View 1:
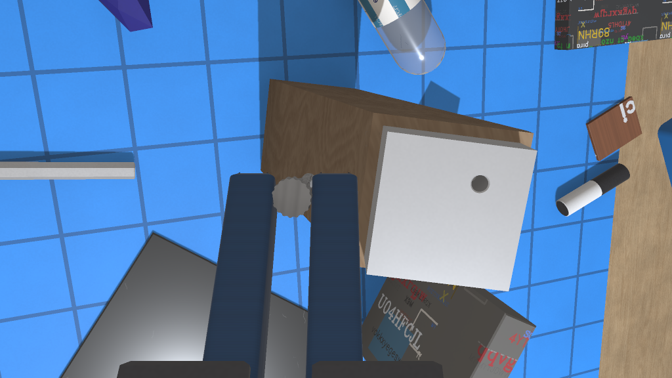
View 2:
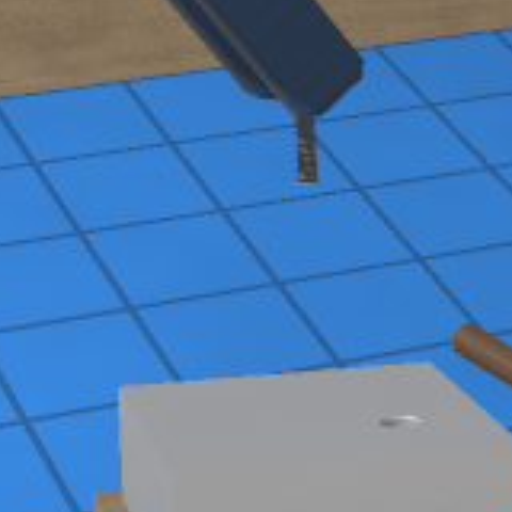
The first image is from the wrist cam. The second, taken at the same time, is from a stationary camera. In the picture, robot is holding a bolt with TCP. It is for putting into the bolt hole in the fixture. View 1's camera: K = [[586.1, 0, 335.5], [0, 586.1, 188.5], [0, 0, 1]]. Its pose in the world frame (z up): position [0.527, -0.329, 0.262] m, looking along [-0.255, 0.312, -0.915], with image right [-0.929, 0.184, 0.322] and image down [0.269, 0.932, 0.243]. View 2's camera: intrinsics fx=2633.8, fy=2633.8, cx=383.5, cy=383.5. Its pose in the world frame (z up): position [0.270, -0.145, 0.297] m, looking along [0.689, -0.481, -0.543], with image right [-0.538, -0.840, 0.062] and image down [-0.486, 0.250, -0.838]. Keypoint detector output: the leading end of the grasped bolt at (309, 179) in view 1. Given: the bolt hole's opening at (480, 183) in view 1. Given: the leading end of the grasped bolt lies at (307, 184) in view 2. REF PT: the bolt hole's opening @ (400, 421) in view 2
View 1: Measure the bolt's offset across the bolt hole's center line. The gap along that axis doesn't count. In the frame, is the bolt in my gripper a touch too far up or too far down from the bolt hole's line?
up
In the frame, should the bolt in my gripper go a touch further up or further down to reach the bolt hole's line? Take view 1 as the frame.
down
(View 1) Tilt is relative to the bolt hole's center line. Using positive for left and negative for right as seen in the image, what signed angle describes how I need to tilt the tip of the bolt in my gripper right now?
6.9°
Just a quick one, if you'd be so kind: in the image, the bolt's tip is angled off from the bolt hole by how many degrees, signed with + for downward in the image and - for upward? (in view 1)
+1.7°
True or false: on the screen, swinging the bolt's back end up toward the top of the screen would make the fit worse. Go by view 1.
True
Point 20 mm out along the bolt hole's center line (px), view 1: (503, 203)
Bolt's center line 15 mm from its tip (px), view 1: (295, 193)
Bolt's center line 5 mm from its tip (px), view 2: (306, 141)
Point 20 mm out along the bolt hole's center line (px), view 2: (397, 235)
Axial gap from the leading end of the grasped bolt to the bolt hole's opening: 18.5 mm
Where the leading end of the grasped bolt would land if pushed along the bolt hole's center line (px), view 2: (311, 336)
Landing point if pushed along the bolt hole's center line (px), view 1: (312, 164)
